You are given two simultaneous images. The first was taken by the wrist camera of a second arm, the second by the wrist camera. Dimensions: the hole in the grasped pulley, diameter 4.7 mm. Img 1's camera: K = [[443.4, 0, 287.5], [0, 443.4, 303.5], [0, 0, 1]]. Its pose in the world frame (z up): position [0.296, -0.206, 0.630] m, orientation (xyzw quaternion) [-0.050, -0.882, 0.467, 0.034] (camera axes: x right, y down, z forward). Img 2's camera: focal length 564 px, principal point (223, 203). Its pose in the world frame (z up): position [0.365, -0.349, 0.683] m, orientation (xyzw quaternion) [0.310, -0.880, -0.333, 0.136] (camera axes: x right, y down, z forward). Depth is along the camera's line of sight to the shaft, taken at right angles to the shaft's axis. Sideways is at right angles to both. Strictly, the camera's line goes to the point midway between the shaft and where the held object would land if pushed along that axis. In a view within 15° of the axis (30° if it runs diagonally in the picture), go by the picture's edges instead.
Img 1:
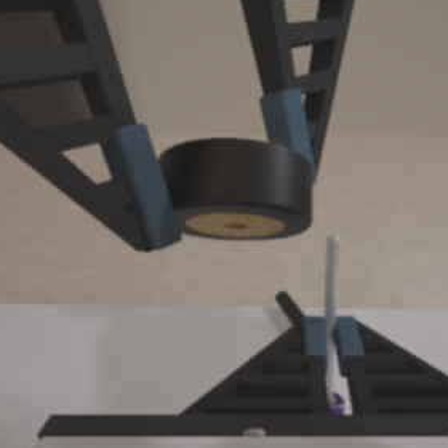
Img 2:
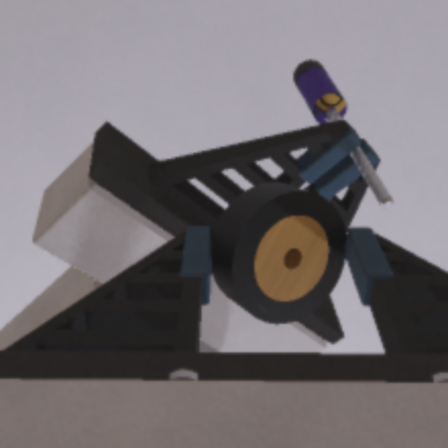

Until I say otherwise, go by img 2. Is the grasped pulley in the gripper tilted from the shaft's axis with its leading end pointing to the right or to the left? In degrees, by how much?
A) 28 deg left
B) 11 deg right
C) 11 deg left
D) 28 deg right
A
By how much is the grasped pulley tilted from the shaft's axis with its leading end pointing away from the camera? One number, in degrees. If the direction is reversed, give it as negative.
10
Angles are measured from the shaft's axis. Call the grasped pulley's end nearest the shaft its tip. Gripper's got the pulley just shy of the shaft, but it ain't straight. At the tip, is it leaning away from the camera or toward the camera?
Away
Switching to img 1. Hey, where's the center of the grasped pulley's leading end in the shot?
(235, 226)
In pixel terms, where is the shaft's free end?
(333, 235)
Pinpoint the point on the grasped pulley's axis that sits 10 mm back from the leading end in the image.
(236, 175)
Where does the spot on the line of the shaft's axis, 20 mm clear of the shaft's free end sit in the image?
(337, 151)
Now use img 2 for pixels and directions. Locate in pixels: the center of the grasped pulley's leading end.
(265, 244)
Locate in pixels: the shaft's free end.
(388, 204)
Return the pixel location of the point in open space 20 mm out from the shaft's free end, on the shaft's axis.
(421, 258)
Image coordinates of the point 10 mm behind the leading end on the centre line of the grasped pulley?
(290, 257)
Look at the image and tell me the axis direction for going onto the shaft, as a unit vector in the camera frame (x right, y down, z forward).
[-0.12, -0.58, 0.80]
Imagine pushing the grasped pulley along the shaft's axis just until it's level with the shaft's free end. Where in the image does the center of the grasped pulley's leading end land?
(258, 219)
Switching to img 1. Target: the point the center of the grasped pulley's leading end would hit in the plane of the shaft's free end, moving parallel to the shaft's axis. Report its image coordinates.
(238, 272)
